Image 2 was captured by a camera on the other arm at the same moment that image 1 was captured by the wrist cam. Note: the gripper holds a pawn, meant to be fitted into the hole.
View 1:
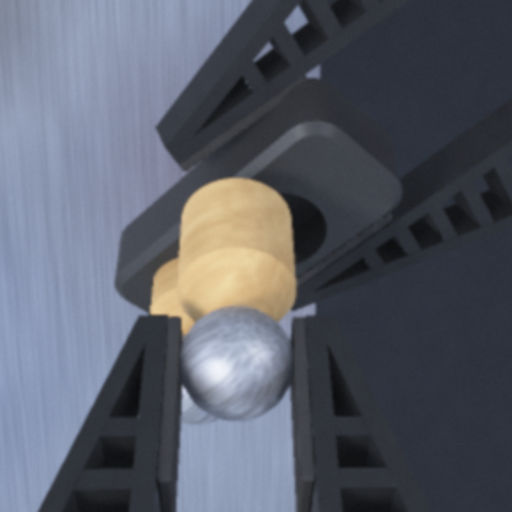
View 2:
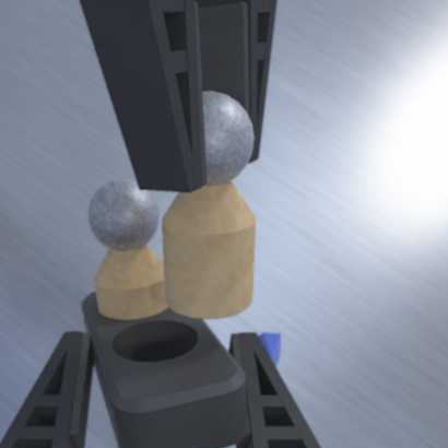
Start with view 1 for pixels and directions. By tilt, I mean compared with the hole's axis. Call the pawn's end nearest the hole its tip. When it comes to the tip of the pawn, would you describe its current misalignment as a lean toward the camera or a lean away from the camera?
Away
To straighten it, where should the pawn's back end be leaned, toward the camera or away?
It should be leaned away from the camera.
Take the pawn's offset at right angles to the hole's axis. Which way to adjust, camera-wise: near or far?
Far.
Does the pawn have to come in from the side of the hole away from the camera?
No
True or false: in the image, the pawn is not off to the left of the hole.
False
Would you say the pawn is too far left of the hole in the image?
Yes
